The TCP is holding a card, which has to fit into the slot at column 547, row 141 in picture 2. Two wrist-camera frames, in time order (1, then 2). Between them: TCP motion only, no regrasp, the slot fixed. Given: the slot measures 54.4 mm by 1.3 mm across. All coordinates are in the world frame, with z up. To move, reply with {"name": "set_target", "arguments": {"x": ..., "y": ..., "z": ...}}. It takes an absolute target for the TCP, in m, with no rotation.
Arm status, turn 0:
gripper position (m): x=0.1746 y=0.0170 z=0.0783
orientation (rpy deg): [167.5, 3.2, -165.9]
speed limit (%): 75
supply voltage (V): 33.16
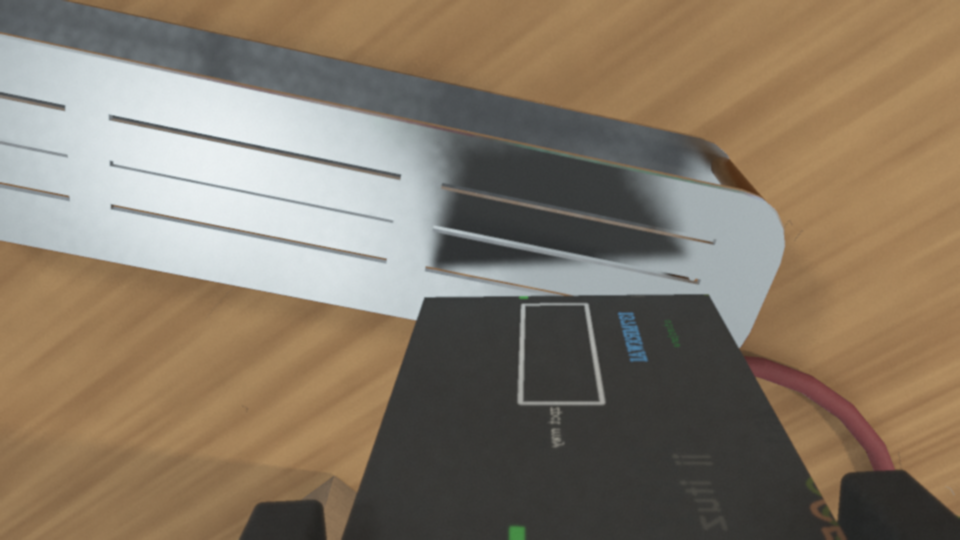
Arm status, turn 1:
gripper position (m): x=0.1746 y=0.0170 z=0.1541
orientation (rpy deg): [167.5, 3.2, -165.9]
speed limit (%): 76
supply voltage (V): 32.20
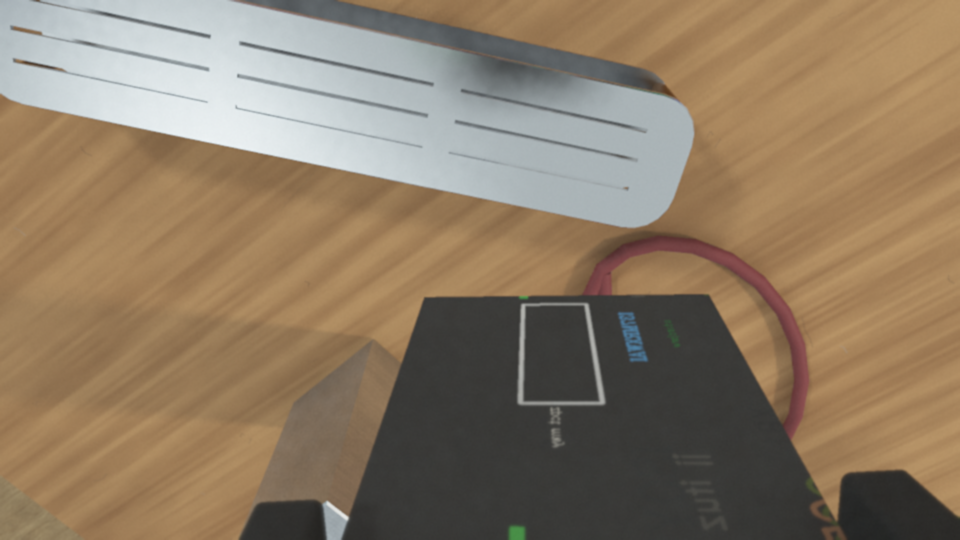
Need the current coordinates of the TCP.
x=0.1746 y=0.0170 z=0.1541

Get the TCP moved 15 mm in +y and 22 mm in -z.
{"name": "set_target", "arguments": {"x": 0.1746, "y": 0.0320, "z": 0.1321}}
